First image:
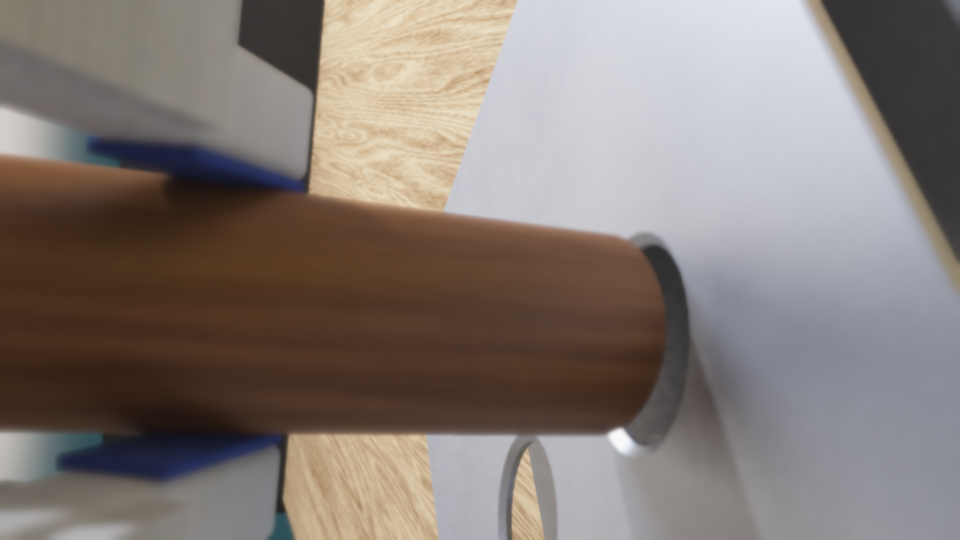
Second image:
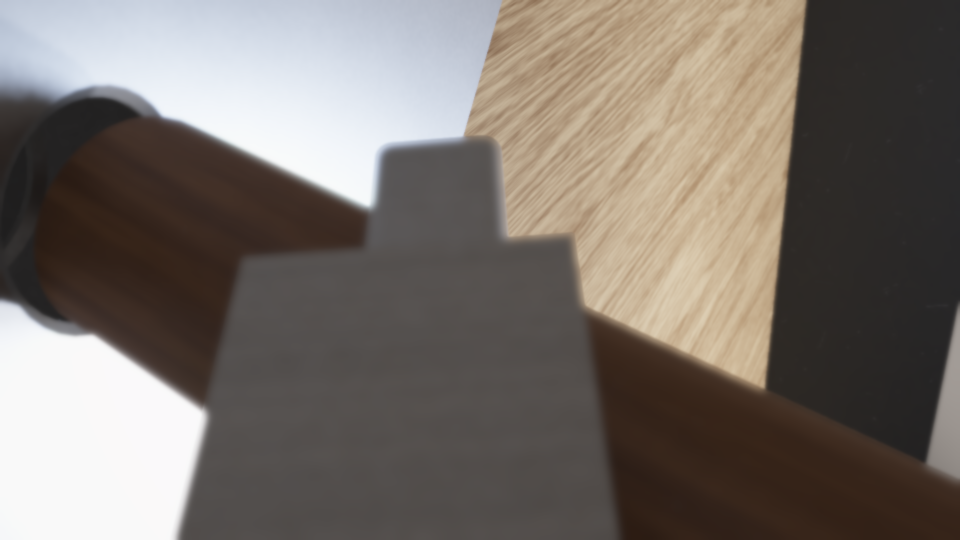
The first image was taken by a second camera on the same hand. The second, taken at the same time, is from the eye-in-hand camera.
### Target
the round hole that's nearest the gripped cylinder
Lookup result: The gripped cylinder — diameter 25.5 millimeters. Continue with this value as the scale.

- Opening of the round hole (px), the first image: [636, 344]
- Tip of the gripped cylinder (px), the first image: [597, 334]
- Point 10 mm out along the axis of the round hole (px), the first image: [563, 340]
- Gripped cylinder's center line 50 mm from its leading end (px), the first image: [212, 307]
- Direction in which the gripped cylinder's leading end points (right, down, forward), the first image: [0.84, 0.09, 0.54]
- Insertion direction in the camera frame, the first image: [0.96, 0.06, 0.29]
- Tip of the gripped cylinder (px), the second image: [142, 226]
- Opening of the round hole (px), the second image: [100, 212]
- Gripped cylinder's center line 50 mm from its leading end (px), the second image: [480, 421]
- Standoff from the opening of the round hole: 5 mm
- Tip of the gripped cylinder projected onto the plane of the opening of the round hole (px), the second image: [104, 218]
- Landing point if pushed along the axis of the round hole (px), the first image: [636, 336]
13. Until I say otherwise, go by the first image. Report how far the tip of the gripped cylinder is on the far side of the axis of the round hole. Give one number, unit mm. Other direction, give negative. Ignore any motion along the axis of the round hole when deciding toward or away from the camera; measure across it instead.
0
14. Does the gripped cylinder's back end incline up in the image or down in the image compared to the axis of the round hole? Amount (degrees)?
Up, 1°
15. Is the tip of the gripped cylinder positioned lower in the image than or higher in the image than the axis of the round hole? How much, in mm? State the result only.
Higher, 1 mm
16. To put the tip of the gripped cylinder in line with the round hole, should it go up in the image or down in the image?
Down
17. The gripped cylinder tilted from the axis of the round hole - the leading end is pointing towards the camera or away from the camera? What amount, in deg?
Away, 16°
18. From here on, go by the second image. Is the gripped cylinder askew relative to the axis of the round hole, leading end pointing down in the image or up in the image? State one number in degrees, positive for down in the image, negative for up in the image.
-12
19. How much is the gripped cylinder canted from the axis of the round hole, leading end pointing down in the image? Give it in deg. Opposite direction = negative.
-12
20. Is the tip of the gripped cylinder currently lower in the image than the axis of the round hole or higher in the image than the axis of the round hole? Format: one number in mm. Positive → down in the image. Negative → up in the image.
1
